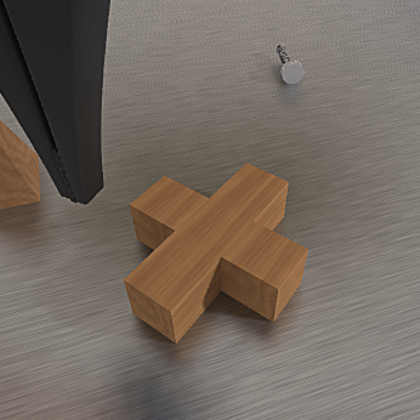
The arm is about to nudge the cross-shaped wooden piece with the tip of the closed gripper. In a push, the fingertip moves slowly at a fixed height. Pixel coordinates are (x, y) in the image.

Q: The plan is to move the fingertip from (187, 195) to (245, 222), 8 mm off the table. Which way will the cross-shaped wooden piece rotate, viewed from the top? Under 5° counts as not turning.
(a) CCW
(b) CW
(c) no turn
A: b
